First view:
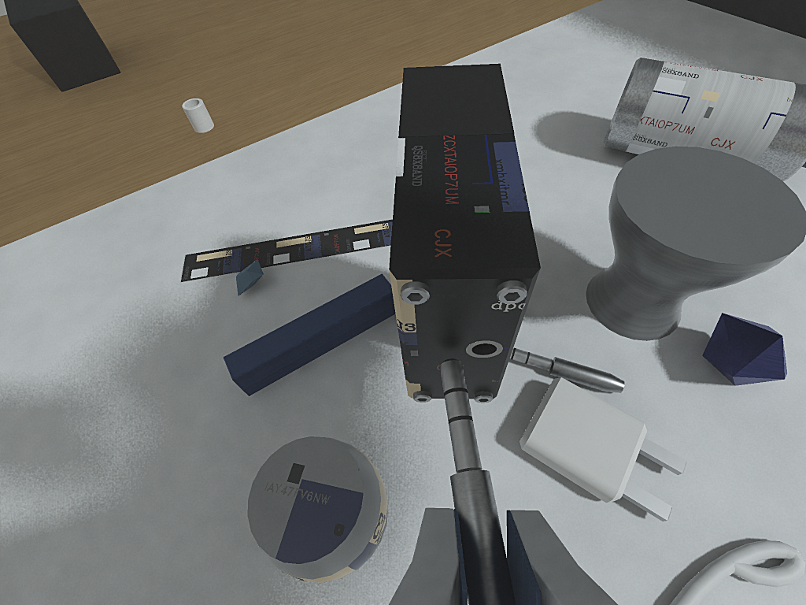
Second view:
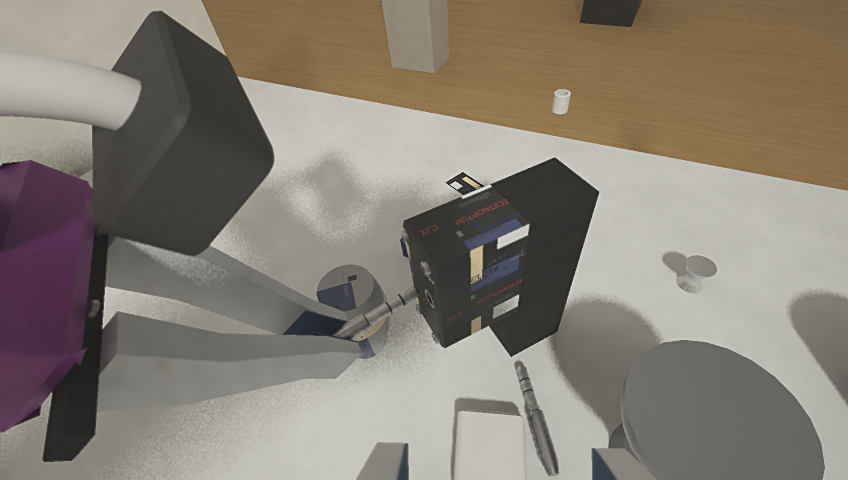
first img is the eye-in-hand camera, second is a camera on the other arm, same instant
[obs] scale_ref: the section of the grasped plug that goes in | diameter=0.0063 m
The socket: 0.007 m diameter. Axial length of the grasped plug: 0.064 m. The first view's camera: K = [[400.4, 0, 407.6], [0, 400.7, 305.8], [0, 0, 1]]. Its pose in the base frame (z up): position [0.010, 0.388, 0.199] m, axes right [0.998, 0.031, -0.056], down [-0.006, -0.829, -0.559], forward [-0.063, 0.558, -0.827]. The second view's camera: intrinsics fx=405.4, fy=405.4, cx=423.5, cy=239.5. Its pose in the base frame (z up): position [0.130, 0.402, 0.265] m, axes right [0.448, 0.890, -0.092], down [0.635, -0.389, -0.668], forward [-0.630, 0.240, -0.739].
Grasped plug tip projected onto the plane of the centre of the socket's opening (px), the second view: (421, 288)
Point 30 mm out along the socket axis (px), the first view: (493, 461)
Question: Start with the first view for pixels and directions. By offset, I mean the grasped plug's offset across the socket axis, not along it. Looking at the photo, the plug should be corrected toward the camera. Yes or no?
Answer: Yes
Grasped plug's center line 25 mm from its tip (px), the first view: (466, 453)
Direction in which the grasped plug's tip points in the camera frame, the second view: [0.82, -0.47, 0.31]
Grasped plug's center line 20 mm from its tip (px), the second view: (383, 311)
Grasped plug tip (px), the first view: (450, 362)
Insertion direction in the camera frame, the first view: [0.03, -0.83, 0.56]
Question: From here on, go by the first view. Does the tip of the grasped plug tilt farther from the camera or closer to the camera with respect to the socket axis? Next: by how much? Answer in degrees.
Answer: 1° closer
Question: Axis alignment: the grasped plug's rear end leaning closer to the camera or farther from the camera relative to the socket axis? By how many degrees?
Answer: 1° farther
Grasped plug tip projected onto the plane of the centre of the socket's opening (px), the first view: (450, 353)
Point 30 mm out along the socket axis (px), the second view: (373, 325)
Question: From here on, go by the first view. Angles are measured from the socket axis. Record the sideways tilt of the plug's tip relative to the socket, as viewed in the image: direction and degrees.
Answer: Left, 7°
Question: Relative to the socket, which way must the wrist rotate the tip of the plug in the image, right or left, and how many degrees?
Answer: Right, 7 degrees
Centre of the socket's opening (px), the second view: (429, 298)
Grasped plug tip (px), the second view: (416, 290)
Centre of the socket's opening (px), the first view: (484, 349)
